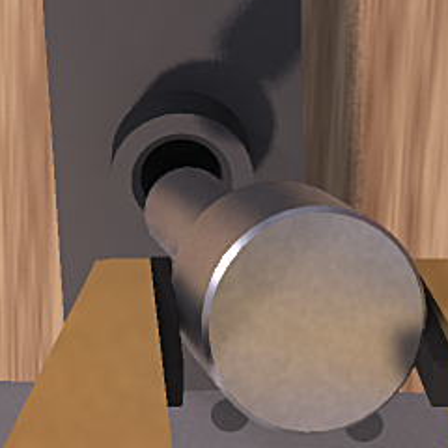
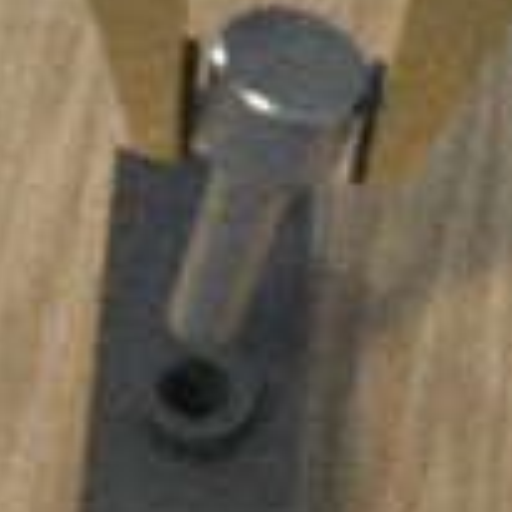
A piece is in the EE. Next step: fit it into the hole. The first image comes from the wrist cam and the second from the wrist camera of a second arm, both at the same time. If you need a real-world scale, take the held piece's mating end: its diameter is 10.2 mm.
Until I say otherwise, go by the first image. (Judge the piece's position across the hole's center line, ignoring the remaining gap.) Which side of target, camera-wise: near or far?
Near.
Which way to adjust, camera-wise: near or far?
Far.
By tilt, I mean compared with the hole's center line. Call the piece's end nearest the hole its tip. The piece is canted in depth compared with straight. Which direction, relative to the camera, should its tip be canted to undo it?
Toward the camera
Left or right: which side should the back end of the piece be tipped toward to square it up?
Left
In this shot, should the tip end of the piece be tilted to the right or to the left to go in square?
It should be tilted to the right.
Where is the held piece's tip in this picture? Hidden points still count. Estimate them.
(185, 208)
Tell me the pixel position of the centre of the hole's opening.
(181, 181)
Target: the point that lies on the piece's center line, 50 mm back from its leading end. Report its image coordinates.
(315, 320)
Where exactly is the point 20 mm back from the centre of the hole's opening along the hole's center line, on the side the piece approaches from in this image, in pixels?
(183, 248)
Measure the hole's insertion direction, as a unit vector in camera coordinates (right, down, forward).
[0.05, -0.28, 0.96]
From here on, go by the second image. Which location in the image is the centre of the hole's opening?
(197, 384)
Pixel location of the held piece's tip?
(200, 325)
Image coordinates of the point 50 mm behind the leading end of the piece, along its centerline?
(293, 62)
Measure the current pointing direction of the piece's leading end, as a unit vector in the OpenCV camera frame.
[-0.21, 0.51, 0.83]
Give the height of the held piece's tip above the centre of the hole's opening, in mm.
13.7 mm
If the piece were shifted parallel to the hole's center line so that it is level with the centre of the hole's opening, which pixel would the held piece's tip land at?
(200, 372)
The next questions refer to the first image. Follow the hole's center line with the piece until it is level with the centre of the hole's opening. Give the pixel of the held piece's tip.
(183, 164)
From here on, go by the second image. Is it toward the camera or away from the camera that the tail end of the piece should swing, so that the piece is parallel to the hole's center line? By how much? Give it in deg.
Toward, 11°
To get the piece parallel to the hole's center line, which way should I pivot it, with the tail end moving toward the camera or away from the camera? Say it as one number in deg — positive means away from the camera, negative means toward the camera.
-11
